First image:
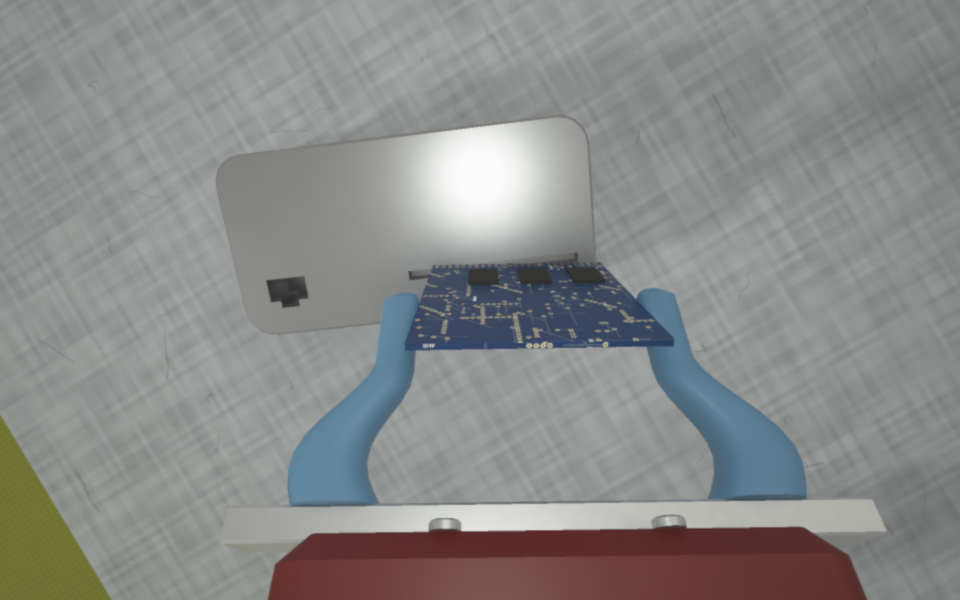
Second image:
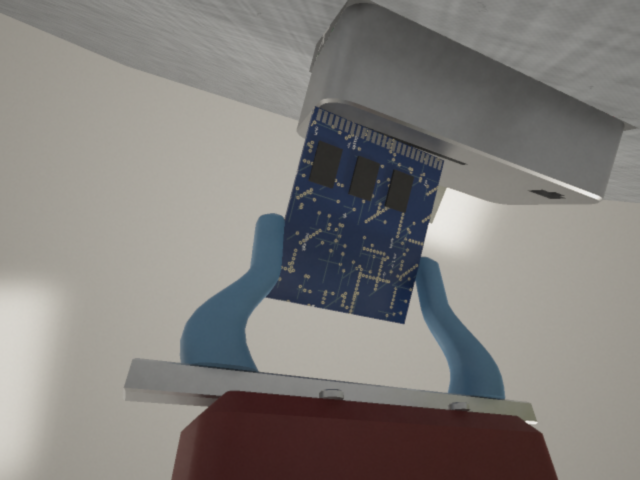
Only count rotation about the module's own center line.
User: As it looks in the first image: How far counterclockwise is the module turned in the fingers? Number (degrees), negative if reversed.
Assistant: 0
